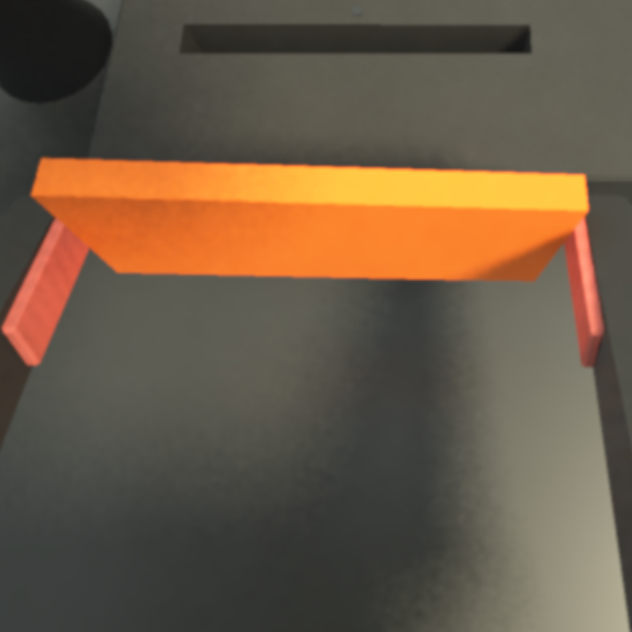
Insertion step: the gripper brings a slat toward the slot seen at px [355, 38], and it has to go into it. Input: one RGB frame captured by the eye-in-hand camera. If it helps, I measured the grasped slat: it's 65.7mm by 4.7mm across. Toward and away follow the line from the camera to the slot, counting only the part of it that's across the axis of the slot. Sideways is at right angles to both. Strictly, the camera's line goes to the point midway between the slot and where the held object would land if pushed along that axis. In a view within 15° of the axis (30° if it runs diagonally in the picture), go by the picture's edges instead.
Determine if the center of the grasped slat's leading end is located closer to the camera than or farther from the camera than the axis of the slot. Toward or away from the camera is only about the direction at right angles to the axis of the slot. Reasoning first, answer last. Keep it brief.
Bottom at (331, 262), slot at (355, 38)
Gap along the axis ≈ 6.1 mm
Pushed straight in, it lands at (336, 269)
Its miss has a component of 208.7 px closer to the camera
Scale that way ≈ 5.21 px/mm
Offset = 208.7 / 5.21 = 40.1 mm
Final answer: Closer
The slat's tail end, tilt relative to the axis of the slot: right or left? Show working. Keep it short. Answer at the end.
Bottom at (331, 262)
30 mm back along its center line: (320, 198)
If it were straight, that would be at (298, 217)
The difference has a component of 26.4 px right
At about 8.16 px/mm, that's 26.4 / 8.16 = 3.2 mm
Its tail end leans asin(3.2 / 30) = 6° that way, so its bottom points left
Final answer: Right
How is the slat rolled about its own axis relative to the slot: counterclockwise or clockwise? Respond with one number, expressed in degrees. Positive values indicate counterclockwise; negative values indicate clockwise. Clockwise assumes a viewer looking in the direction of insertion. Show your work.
Across its bottom, its midline runs from (121, 258) to (533, 267)
Matched to the slot, that would run from (121, 258) to (533, 267)
So it's rolled about 0°
Final answer: 0
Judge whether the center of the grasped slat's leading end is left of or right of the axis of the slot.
Left
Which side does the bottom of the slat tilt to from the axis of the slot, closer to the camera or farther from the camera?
Closer
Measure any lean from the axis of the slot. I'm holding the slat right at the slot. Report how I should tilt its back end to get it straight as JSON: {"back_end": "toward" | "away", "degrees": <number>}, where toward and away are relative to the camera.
{"back_end": "toward", "degrees": 3}
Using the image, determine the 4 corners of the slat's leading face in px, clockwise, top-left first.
(124, 243), (532, 253), (534, 281), (118, 272)
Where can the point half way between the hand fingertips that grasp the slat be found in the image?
(327, 209)
